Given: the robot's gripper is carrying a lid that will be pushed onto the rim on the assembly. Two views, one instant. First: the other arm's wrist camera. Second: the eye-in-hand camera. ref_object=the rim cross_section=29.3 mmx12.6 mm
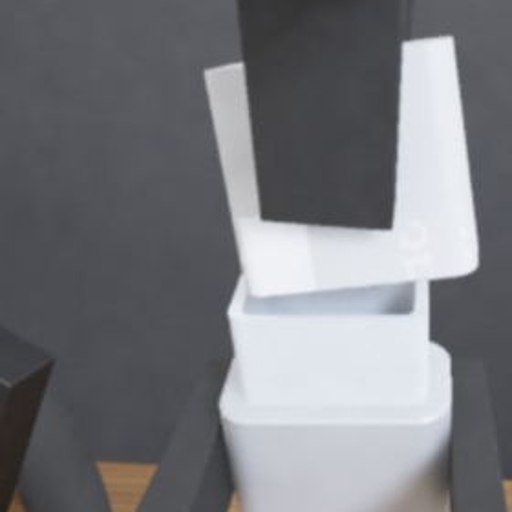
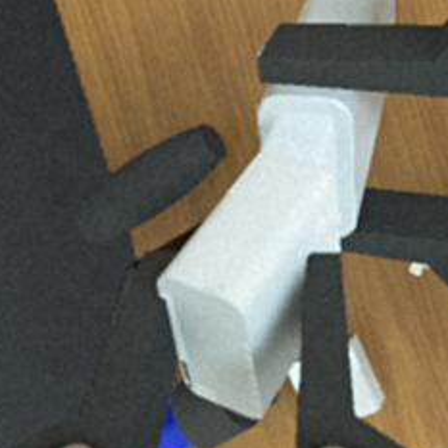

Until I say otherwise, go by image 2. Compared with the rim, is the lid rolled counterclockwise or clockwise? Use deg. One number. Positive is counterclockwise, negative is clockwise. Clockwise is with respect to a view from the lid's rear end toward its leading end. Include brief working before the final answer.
Across its leading end, its midline runs from (264, 210) to (339, 235)
Matched to the rim, that would run from (264, 211) to (339, 234)
So it's rolled about 2° clockwise
So: -2
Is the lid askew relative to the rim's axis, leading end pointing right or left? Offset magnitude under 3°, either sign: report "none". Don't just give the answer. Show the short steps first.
Leading end at (301, 222)
30 mm back along its center line: (215, 347)
If it were straight, that would be at (264, 343)
The difference has a component of 45.8 px left
At about 6.28 px/mm, that's 45.8 / 6.28 = 7.3 mm
Its rear end leans asin(7.3 / 30) = 14° that way, so its leading end points right
So: Right
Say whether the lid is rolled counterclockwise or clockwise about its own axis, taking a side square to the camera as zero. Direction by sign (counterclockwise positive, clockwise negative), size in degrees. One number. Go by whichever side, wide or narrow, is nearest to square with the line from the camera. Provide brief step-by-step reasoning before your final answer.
Across its leading end, its midline runs from (264, 210) to (339, 235)
Square to the camera, that would run from (266, 198) to (336, 246)
So it's rolled about 27° counterclockwise
So: +27
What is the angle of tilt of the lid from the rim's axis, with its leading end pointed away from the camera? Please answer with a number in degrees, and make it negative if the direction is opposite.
-12
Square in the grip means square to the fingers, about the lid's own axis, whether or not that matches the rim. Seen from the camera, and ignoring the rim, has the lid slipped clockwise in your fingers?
No
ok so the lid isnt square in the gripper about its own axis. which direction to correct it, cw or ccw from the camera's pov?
cw
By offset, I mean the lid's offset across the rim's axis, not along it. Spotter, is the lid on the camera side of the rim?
Yes
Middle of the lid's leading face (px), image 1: (365, 269)
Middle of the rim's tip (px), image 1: (331, 293)
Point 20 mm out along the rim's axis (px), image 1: (321, 177)
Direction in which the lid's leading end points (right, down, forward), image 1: [0.13, 0.96, 0.24]
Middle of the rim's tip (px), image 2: (291, 222)
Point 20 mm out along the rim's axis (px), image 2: (268, 293)
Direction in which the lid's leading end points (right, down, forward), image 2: [0.45, -0.60, 0.66]
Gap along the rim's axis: 6.9 mm
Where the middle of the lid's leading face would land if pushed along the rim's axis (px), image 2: (308, 199)
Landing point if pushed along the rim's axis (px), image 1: (367, 308)
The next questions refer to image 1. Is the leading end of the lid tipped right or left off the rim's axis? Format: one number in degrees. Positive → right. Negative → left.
+5
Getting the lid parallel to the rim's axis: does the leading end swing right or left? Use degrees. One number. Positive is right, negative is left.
-5
